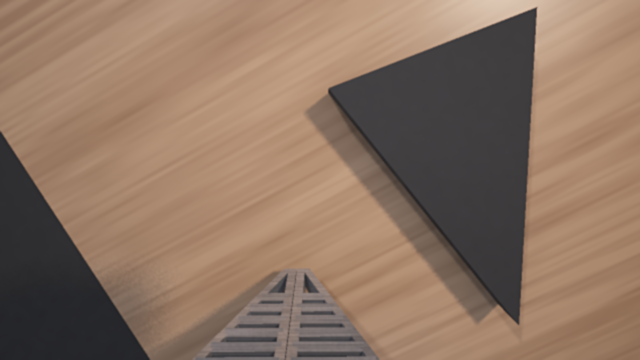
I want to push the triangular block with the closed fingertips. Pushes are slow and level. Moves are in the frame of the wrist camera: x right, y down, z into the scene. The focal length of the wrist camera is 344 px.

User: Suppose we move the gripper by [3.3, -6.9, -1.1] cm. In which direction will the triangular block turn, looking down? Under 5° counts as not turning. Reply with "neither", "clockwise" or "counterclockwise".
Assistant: clockwise

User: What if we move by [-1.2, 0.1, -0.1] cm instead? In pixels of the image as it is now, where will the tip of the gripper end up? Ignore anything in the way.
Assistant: [259, 280]

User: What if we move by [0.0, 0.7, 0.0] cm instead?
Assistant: [297, 297]

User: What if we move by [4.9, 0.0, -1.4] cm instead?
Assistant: [472, 289]
